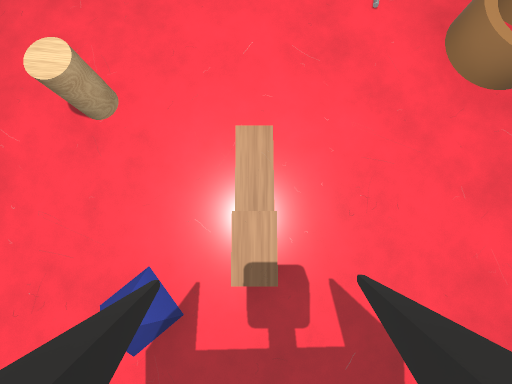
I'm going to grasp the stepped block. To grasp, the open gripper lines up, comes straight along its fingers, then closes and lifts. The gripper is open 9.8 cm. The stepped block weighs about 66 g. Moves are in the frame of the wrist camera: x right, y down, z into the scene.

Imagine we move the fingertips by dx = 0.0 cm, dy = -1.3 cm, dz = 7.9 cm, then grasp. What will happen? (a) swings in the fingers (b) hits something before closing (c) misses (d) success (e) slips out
d
